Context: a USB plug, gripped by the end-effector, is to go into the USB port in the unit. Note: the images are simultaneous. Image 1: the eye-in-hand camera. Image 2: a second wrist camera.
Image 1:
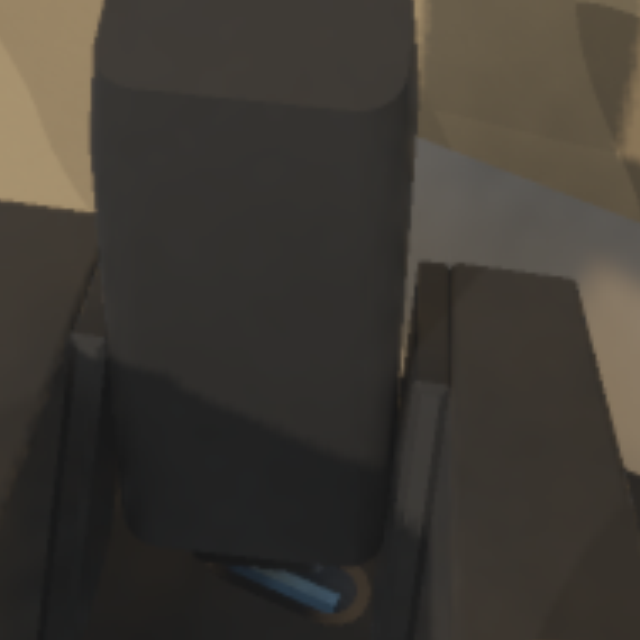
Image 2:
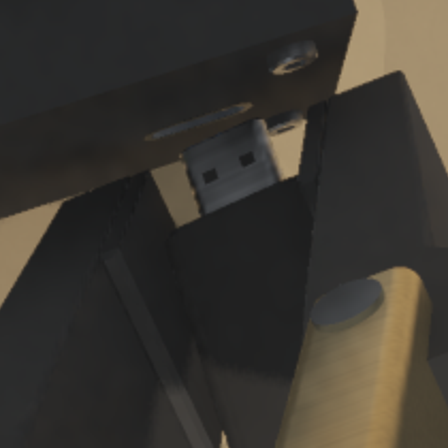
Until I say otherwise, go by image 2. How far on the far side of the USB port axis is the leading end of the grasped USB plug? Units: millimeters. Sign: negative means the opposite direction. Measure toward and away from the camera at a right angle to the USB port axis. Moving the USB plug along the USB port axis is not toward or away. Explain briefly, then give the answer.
Image 2: tip at (221, 135), USB port at (198, 121)
Image 1: tip at (259, 550), USB port at (286, 570)
Let g be the gap along the axis, d the offset away from image 2's camera, and s the offset to the right in image 2
s ≈ 1.6 mm
In image 2 it looks 1.9 mm out along the axis: 0.98 g + 0.2 d = 1.9
In image 1 it looks 0.9 mm out along the axis: 0.52 g + 0.82 d + 0.22 s = 0.9
Solving: g = 2.1 mm, d = -0.6 mm
So: -0.6

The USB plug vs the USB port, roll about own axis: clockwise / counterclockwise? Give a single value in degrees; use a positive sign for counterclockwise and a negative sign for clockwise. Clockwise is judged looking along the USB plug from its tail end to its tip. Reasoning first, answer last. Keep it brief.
Across its tip, its midline runs from (180, 154) to (262, 117)
Matched to the USB port, that would run from (177, 151) to (264, 120)
So it's rolled about 18° counterclockwise
So: 18

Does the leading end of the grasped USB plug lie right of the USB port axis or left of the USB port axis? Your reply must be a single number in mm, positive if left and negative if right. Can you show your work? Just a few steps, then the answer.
Tip at (221, 135), USB port at (198, 121)
Gap along the axis ≈ 2.0 mm
Pushed straight in, it lands at (214, 114)
Its miss has a component of 17.8 px right
Scale that way ≈ 11.13 px/mm
Offset = 17.8 / 11.13 = 1.6 mm
So: -1.6

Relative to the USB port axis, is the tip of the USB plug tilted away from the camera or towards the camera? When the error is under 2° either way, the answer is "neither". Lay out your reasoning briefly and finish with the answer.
If it were straight, the USB plug would be seen about 79° from end-on
It's seen about 73° from end-on
Its tail end leans 79 - 73 = 6° towards the camera, so its tip points away from the camera
So: Away

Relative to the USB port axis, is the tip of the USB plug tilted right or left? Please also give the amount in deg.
2° left

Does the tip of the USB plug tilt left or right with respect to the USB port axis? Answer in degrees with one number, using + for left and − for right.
2
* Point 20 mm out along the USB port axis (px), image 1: (313, 364)
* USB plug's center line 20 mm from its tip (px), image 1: (258, 369)
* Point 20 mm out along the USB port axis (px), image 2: (265, 342)
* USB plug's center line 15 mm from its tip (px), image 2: (277, 297)
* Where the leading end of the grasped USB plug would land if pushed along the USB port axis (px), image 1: (257, 569)

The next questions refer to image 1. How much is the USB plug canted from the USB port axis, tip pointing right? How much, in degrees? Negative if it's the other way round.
3

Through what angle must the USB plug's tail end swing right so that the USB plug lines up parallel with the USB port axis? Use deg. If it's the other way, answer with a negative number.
3
